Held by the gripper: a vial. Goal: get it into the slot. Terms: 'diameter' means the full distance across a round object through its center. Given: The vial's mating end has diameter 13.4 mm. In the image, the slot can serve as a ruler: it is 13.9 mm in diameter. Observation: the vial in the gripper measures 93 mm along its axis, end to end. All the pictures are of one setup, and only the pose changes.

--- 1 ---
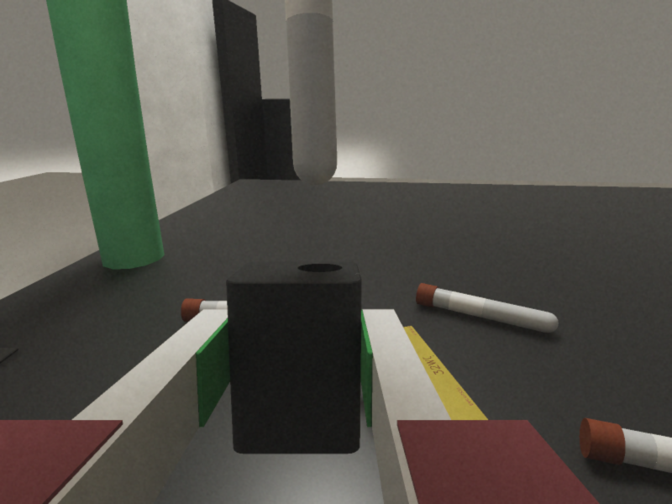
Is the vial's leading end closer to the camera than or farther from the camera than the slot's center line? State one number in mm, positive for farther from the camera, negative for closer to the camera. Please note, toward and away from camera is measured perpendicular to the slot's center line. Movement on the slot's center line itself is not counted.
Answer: 1.3
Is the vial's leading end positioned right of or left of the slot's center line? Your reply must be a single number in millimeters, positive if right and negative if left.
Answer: -1.0
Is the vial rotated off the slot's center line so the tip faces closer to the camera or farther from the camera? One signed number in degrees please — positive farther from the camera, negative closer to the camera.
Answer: 0
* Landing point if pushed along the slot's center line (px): (316, 266)

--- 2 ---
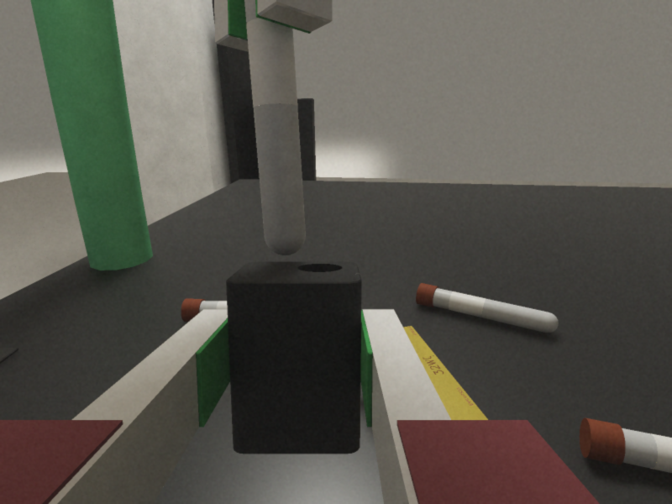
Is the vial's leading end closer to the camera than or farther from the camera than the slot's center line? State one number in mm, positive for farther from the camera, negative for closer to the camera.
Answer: 7.6
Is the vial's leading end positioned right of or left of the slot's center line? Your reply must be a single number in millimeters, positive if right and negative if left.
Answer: -10.6
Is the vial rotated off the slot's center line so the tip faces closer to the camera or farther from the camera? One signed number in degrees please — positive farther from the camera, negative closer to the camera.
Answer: 2
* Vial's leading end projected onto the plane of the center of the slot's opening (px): (286, 263)

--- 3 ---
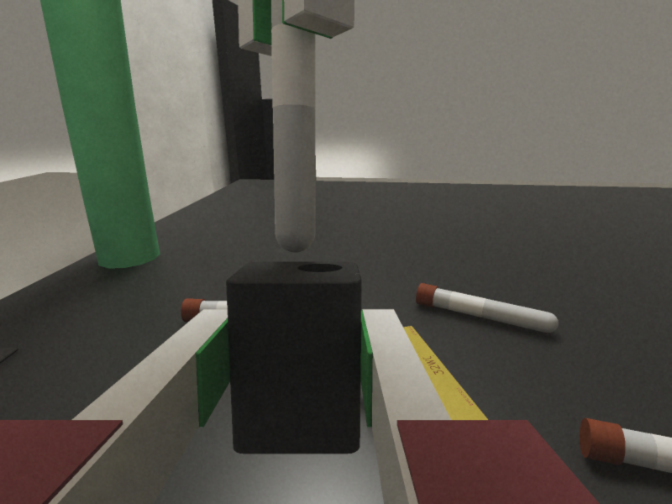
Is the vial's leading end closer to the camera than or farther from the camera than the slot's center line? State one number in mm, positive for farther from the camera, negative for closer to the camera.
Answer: 10.5
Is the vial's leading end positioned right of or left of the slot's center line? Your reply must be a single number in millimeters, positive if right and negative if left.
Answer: -7.8
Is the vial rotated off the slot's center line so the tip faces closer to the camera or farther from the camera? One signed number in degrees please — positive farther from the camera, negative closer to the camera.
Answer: 0
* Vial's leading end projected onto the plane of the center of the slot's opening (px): (295, 261)

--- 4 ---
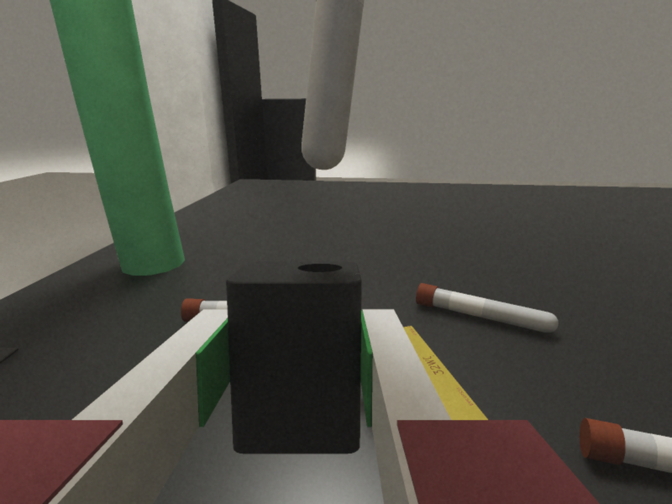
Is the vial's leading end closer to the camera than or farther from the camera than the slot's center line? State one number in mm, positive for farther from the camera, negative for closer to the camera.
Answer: 2.2
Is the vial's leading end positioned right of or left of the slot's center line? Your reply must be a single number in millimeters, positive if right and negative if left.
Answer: 0.5
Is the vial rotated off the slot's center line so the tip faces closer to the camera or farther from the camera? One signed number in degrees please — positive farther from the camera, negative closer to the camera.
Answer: 4
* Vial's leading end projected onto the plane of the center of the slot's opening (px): (321, 266)

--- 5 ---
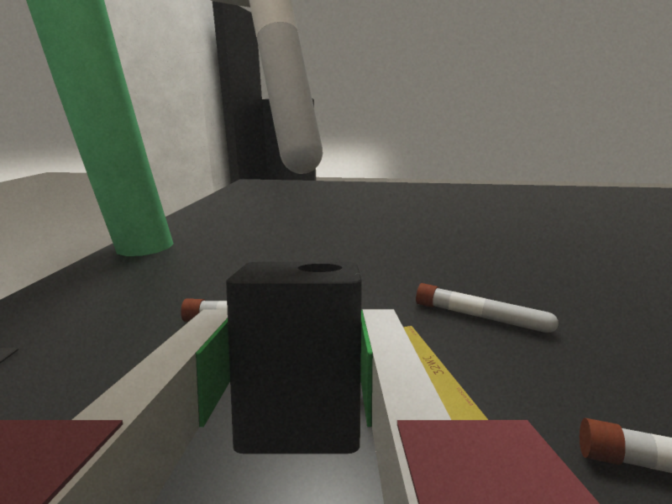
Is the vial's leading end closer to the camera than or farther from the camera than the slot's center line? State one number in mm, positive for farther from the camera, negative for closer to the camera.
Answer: 4.2
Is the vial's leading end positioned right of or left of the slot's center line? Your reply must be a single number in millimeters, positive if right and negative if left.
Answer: -4.2
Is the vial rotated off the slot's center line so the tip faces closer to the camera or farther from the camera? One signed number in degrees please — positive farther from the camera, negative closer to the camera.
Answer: -16
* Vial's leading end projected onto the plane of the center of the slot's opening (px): (306, 265)

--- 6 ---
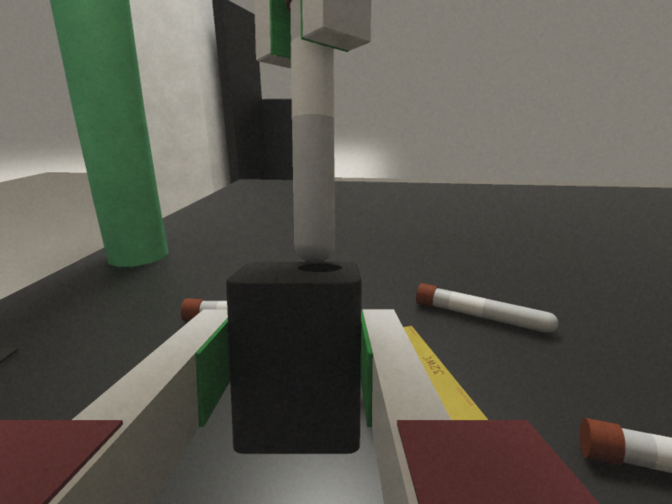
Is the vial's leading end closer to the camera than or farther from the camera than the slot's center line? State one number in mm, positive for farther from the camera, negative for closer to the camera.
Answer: 6.9
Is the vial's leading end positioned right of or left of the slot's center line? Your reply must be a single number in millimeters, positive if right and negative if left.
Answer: -1.6
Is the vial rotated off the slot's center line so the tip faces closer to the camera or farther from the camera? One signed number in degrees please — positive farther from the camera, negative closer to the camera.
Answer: -4
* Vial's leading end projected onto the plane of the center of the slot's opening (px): (314, 263)

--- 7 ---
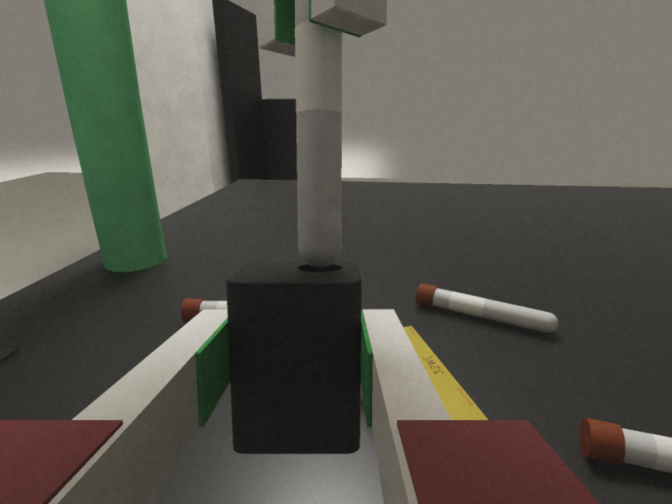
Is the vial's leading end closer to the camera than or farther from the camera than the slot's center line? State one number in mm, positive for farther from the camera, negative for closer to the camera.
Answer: 0.0
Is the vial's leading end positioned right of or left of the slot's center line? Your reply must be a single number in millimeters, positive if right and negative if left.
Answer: 0.0
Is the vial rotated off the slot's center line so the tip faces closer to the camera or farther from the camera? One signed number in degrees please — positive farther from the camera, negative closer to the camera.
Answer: 0
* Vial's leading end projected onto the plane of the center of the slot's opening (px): (320, 267)

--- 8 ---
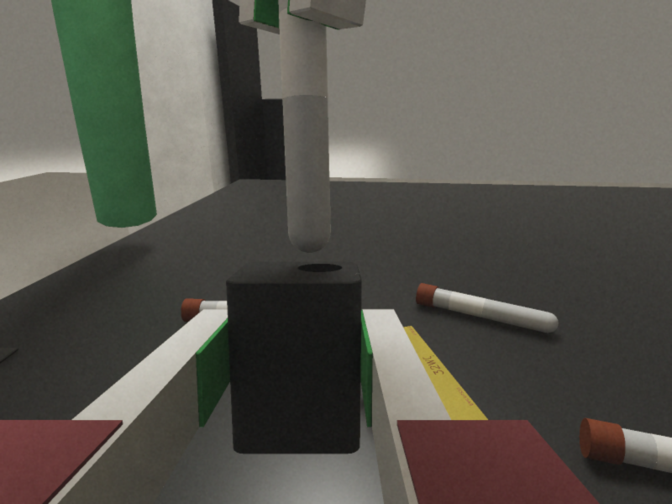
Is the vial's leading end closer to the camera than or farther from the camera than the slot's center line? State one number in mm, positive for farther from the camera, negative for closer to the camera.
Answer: 2.7
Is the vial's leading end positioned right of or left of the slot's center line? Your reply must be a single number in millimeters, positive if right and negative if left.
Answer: -3.0
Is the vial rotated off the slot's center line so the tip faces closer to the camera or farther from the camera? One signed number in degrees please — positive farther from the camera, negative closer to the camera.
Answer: 1
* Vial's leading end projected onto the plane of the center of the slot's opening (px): (310, 266)
